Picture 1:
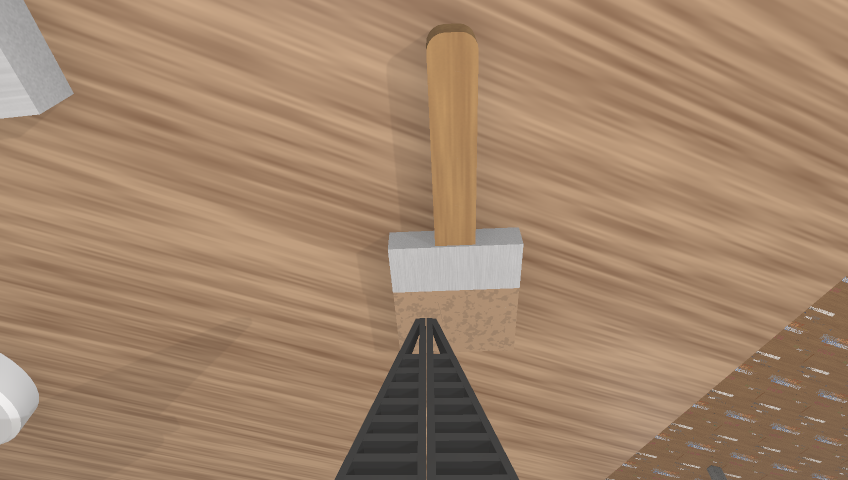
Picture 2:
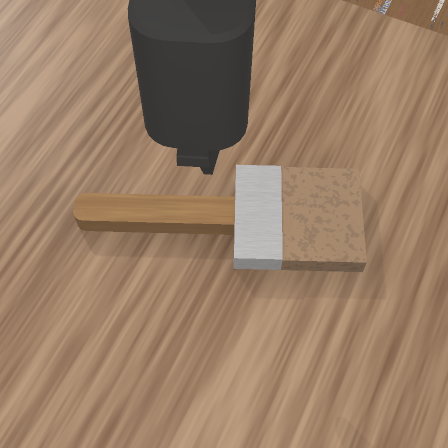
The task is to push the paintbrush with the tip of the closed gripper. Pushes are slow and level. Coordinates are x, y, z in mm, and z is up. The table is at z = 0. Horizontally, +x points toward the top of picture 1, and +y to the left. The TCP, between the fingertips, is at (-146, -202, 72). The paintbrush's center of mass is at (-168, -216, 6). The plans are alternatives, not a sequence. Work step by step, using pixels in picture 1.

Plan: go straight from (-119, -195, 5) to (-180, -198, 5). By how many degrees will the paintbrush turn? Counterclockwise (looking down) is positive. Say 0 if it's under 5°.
Center of mass: (454, 253)
Path: (408, 156) to (417, 271)
Looking along the push, its line passes 18 mm right of the center of mass.
Pushing on the right turns it counterclockwise.
Answer: 9

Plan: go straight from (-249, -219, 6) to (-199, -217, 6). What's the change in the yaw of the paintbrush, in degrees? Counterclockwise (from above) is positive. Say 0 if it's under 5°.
Center of mass: (454, 253)
Path: (455, 366) to (453, 301)
Looking along the push, its line passes 1 mm left of the center of mass.
That leaves almost no lever to turn it.
Answer: 0

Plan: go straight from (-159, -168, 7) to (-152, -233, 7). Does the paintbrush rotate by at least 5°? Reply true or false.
Center of mass: (454, 253)
Path: (350, 238) to (494, 225)
Looking along the push, its line passes 14 mm left of the center of mass.
Pushing on the left turns it clockwise.
Answer: true

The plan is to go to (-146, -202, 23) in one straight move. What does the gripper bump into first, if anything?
Path of the gripper's tip: (426, 322) to (425, 237)
Height above the table: 72 mm to 23 mm
Nothing is in the way.
Answer: Nothing
